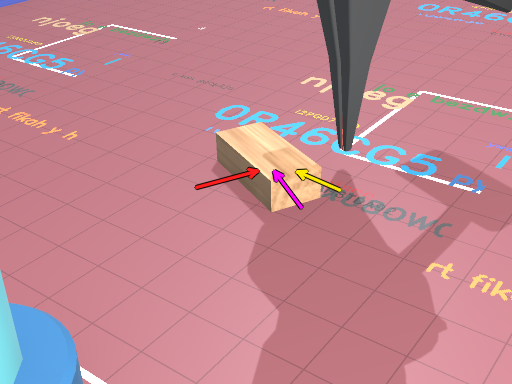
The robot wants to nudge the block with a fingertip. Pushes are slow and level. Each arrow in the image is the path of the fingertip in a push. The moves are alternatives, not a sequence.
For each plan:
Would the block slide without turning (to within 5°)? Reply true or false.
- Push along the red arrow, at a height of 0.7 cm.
true
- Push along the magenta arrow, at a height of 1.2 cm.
true
